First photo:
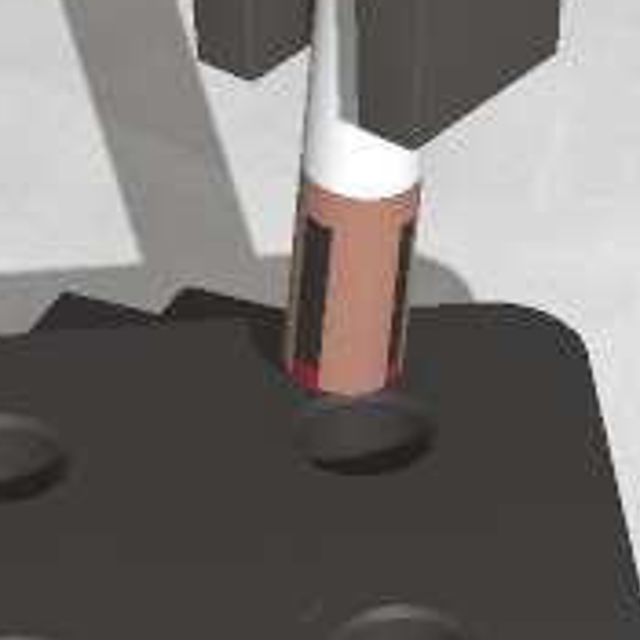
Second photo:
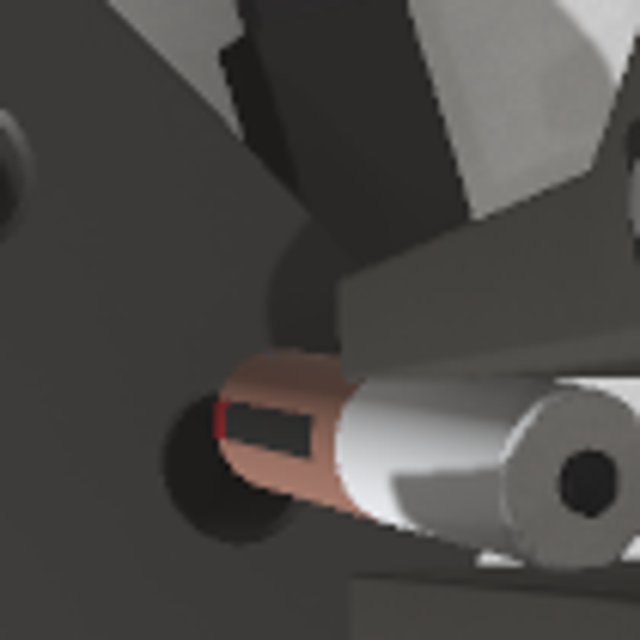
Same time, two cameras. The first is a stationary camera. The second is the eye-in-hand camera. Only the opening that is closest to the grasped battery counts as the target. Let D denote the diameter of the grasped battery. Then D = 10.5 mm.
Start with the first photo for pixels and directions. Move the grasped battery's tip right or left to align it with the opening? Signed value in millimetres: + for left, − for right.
-1.7

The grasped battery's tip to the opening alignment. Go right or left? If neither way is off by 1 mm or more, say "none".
Right

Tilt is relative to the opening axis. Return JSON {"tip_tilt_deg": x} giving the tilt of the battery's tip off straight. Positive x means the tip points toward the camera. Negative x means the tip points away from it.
{"tip_tilt_deg": -4.0}

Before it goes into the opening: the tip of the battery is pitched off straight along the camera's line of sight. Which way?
Away from the lens

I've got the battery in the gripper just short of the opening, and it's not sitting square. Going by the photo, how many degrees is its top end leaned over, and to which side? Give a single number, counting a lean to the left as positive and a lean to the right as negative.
-5.6°

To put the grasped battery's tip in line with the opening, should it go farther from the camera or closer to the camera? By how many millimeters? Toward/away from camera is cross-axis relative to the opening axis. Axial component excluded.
2.6 mm closer

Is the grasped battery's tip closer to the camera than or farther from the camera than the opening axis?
Farther
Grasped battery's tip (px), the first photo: [342, 359]
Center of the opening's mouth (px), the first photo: [364, 431]
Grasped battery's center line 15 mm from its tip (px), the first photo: [355, 225]
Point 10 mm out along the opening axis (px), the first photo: [361, 339]
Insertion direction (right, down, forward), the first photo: [-0.06, 0.81, 0.58]
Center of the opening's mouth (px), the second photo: [239, 460]
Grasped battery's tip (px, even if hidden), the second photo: [277, 419]
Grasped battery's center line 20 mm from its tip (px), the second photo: [394, 442]
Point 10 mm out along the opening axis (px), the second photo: [288, 457]
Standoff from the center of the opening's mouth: 6.0 mm
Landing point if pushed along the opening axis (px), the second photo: [248, 422]
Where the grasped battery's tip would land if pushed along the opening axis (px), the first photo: [344, 414]

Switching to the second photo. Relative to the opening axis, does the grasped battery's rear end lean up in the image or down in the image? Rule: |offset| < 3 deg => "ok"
Down

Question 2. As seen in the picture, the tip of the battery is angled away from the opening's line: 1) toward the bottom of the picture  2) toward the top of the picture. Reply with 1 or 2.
2
